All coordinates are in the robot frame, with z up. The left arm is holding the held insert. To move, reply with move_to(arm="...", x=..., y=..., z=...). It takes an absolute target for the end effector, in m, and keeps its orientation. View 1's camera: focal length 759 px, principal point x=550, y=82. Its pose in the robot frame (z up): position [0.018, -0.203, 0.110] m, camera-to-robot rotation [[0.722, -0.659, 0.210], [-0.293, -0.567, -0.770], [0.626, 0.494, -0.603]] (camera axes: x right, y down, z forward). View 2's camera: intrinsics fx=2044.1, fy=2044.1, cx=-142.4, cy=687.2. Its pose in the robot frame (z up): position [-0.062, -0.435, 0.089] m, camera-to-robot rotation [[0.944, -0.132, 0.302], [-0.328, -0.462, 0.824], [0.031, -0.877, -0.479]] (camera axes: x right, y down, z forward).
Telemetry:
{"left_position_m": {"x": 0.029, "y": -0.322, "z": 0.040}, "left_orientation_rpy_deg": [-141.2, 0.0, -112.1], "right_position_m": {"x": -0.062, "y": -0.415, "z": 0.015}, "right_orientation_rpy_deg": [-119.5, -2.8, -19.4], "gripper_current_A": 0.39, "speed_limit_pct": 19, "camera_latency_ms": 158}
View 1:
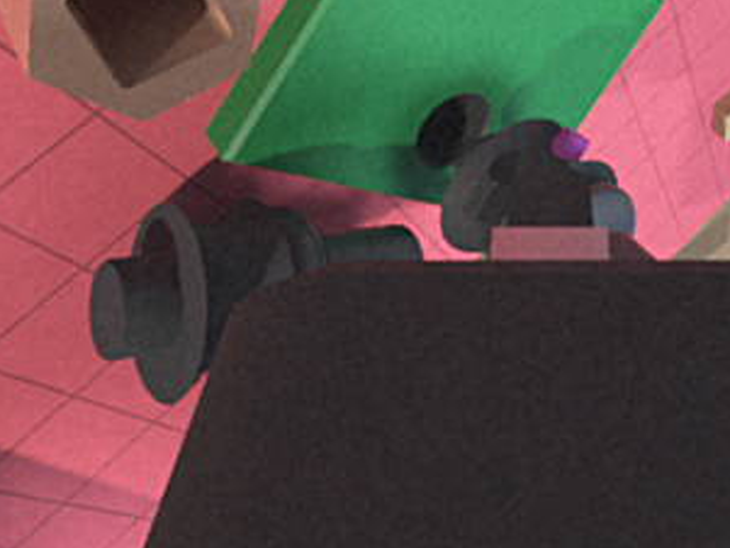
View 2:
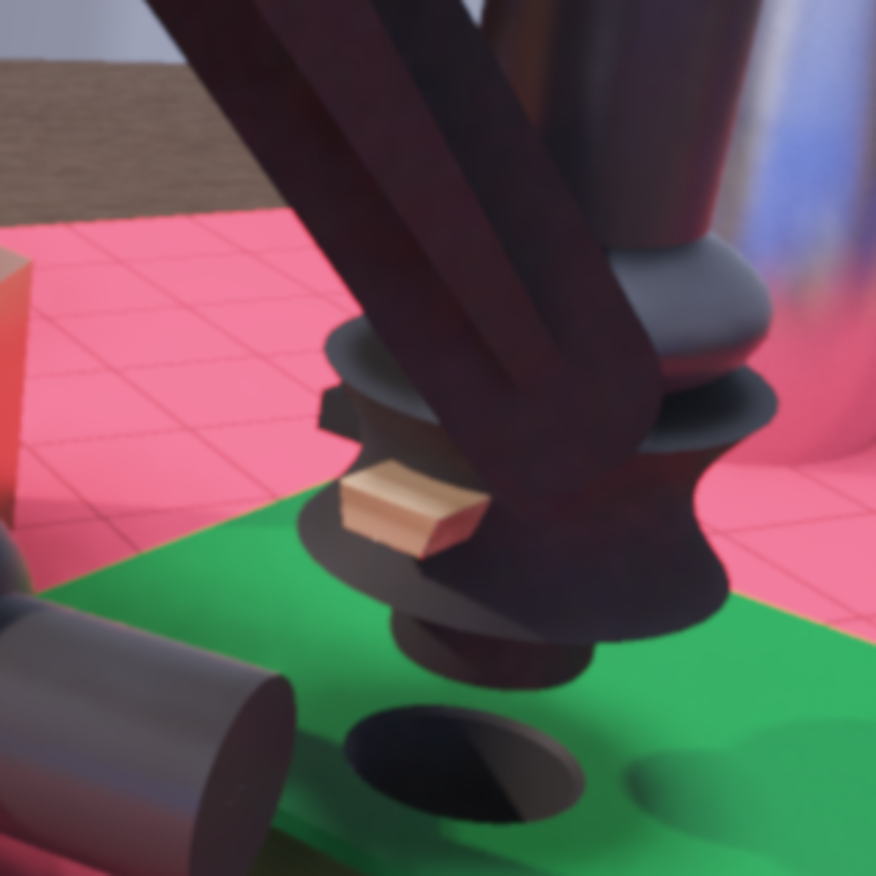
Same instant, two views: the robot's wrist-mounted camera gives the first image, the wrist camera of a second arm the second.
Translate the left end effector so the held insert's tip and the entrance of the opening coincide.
move_to(arm="left", x=0.029, y=-0.321, z=0.029)
